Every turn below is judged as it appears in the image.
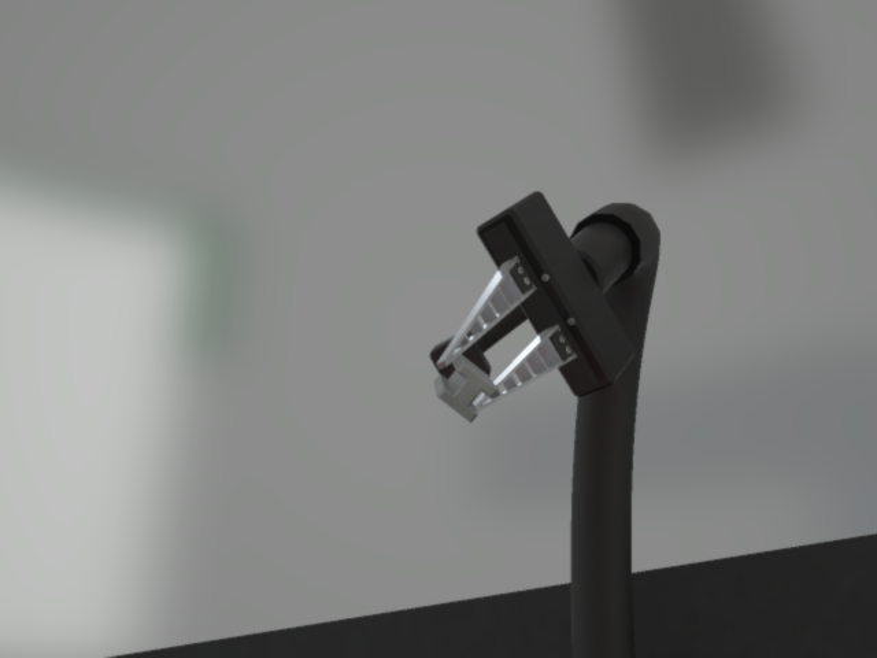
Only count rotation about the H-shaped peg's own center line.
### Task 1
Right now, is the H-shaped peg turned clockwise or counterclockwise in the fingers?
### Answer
counterclockwise
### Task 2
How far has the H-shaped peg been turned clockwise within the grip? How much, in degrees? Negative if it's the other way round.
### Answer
-20.3
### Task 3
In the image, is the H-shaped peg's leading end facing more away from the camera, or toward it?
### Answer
toward
